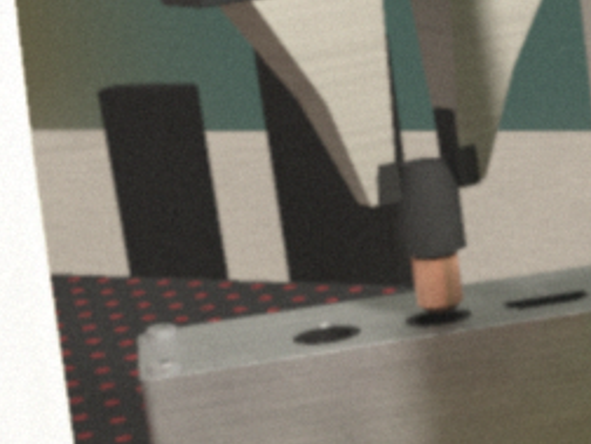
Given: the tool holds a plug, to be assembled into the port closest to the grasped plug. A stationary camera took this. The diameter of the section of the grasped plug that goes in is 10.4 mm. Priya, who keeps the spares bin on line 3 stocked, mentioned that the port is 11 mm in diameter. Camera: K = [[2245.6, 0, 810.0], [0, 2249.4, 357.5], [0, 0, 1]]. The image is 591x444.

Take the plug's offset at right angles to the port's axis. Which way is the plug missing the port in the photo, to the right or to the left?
It's missing it to the right.

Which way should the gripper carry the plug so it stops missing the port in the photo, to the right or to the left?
It should carry it to the left.
